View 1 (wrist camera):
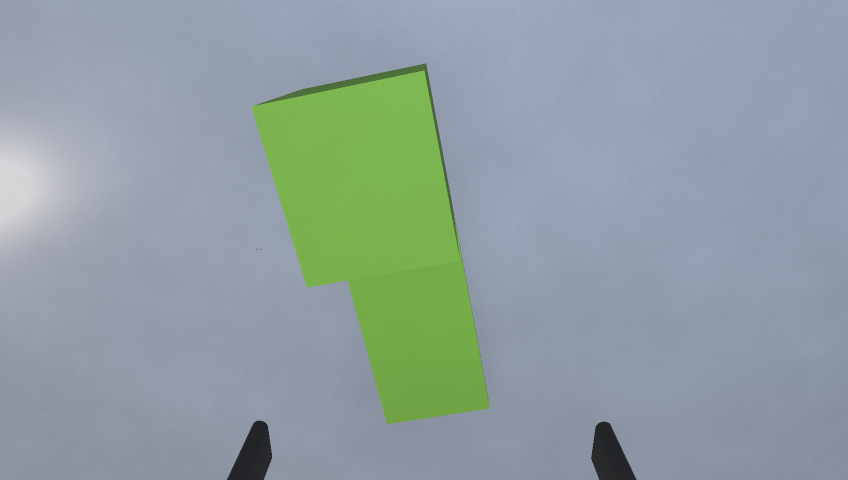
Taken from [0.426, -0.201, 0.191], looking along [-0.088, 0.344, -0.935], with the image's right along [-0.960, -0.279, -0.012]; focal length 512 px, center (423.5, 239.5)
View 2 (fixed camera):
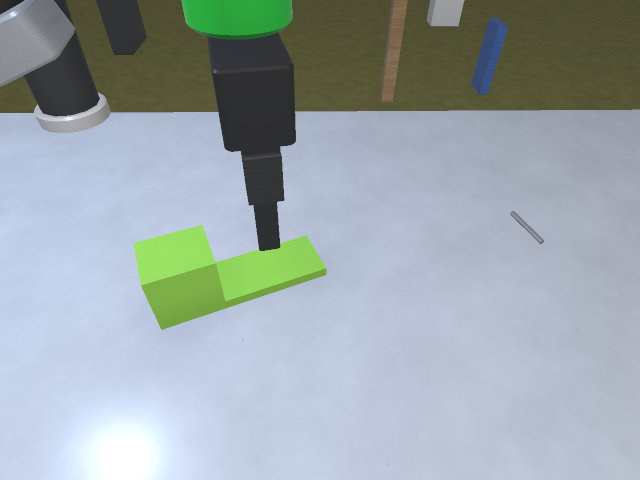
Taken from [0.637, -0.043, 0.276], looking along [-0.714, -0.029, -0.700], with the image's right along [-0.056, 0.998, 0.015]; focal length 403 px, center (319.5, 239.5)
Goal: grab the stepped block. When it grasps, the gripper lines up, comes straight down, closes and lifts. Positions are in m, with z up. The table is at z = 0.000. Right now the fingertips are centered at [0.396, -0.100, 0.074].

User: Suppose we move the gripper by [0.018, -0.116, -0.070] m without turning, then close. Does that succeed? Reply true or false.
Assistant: false

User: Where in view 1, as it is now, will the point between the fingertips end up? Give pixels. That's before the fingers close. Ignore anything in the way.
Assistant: [478, 11]
